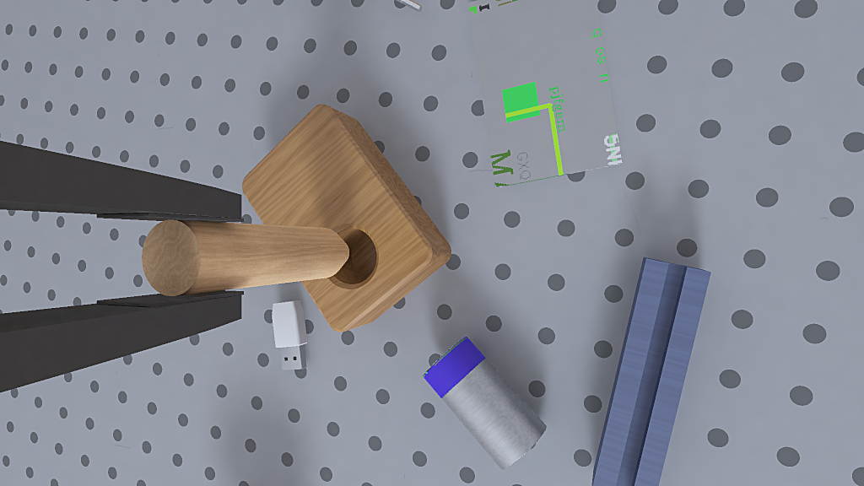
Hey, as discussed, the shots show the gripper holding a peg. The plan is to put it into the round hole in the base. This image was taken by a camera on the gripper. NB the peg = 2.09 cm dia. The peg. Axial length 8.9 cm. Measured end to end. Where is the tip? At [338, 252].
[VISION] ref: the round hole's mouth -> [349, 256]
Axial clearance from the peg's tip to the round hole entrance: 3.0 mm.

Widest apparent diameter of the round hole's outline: 57 px
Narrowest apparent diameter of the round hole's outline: 50 px
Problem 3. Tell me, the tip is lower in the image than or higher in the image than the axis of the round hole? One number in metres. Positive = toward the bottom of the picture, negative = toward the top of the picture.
-0.0020
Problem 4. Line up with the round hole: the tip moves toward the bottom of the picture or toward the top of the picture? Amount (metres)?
Down, 0.0020 m
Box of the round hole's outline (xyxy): [324, 228, 374, 284]
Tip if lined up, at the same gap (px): [345, 256]
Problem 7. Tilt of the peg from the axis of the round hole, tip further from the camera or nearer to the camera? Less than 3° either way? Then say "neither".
neither
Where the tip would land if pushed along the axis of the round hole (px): [341, 252]
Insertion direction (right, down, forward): [0.34, 0.00, 0.94]
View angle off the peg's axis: 30°
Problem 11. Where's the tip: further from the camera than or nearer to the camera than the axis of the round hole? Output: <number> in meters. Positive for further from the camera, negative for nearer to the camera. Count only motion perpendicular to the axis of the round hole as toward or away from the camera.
0.0036
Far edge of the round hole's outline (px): [324, 257]
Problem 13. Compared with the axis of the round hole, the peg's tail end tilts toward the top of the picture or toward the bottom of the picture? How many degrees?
0°
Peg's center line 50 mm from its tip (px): [264, 254]
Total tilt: 0°
